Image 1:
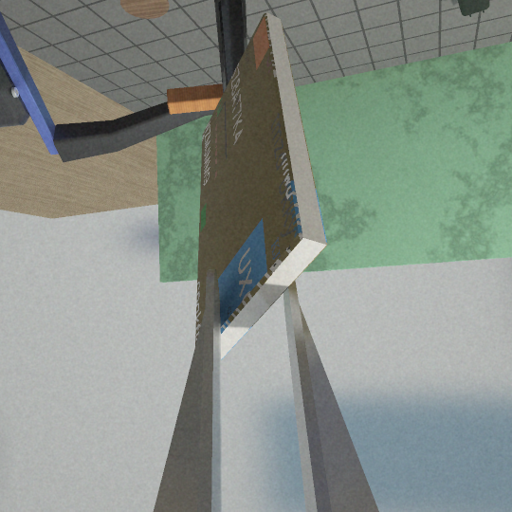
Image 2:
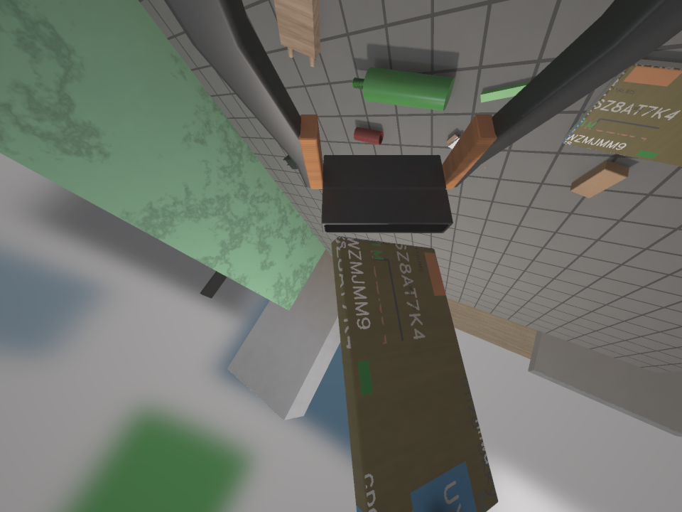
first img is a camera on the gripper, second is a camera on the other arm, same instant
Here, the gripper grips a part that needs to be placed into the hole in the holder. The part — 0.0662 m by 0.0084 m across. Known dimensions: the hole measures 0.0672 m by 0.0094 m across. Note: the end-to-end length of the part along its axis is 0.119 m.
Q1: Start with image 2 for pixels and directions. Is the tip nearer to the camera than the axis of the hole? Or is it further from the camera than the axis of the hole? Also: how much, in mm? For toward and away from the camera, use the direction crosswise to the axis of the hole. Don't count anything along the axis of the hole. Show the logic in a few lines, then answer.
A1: Image 2: tip at (387, 245), hole at (385, 228)
Image 1: tip at (238, 82), hole at (234, 72)
Let g be the gap along the axis, d the offset away from image 2's camera, and s the offset to the right in image 2
s ≈ 0.6 mm
In image 2 it looks 9.1 mm out along the axis: 0.89 g + 0.45 d = 9.1
In image 1 it looks 1.5 mm across the axis (right is positive): 0.97 d - 0.26 s = 1.5
Solving: g = 9.4 mm, d = 1.7 mm
So: Further, 1.7 mm
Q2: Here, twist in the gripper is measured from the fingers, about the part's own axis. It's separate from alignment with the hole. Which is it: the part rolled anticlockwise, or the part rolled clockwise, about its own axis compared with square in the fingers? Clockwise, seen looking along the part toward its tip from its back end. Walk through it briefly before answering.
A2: Across its tip, its midline runs from (334, 238) to (429, 250)
Square in the fingers, that would run from (328, 250) to (446, 239)
So it's rolled about 28° clockwise
So: Clockwise
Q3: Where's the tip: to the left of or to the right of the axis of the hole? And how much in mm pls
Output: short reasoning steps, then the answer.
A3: Tip at (387, 245), hole at (385, 228)
Gap along the axis ≈ 9.3 mm
Pushed straight in, it lands at (386, 229)
Its miss has a component of 1.1 px to the right
Scale that way ≈ 1.83 px/mm
Offset = 1.1 / 1.83 = 0.6 mm
So: Right, 0.6 mm
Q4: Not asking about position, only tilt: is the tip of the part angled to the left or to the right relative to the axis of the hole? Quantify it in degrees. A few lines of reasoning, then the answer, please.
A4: Tip at (387, 245)
50 mm back along its center line: (405, 342)
If it were straight, that would be at (395, 343)
The difference has a component of 10.3 px to the right
At about 2.18 px/mm, that's 10.3 / 2.18 = 4.7 mm
Its back end leans asin(4.7 / 50) = 5° that way, so its tip points to the left
So: Left, 5°
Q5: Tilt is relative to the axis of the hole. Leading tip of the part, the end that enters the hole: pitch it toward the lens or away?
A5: Away
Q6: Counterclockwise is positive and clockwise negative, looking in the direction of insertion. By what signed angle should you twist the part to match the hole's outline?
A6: +28°
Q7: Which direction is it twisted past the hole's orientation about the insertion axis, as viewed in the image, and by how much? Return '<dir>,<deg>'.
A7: clockwise,28
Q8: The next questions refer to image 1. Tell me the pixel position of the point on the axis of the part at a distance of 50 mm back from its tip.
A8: (242, 154)
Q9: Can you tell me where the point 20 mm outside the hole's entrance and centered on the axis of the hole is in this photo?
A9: (235, 100)
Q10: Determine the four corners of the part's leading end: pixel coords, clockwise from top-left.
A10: (265, 13), (280, 20), (216, 139), (203, 134)
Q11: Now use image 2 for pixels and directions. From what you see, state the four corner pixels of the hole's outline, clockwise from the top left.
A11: (324, 224), (449, 224), (442, 232), (325, 232)
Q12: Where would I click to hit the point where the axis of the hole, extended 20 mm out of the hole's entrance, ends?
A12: (388, 262)
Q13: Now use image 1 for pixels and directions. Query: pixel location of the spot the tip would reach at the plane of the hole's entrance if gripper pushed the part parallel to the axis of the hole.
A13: (237, 70)
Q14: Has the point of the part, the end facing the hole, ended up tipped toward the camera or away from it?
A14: Away from it
